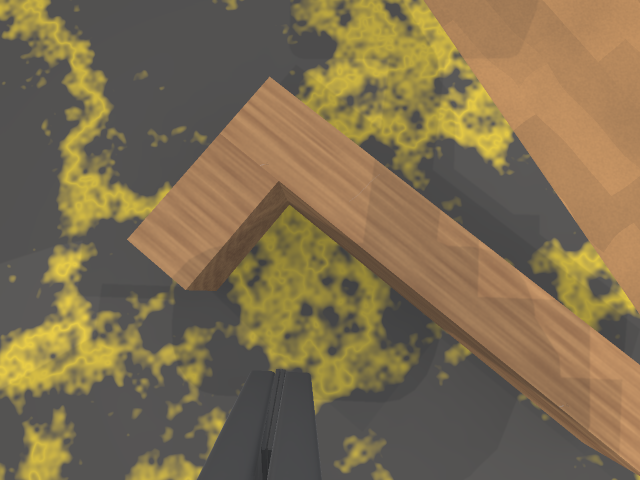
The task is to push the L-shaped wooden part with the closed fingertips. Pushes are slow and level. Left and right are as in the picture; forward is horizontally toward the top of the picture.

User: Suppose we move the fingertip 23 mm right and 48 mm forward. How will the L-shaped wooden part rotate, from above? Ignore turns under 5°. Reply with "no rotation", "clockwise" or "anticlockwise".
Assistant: clockwise
